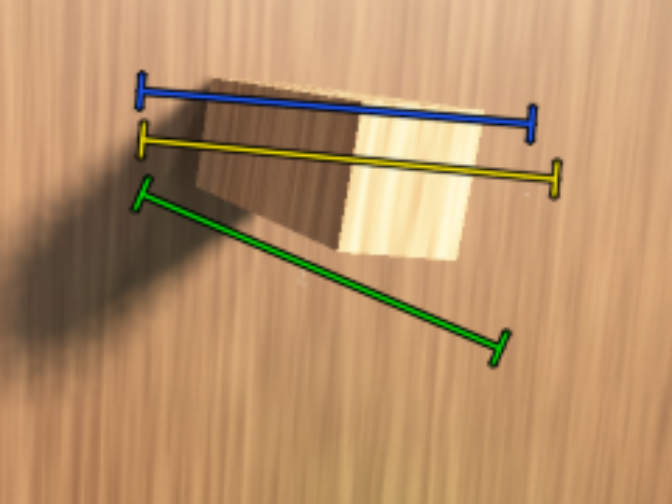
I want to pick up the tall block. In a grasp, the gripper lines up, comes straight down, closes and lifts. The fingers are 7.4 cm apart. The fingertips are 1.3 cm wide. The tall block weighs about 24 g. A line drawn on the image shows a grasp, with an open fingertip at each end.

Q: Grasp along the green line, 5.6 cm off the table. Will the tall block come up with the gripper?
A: No.
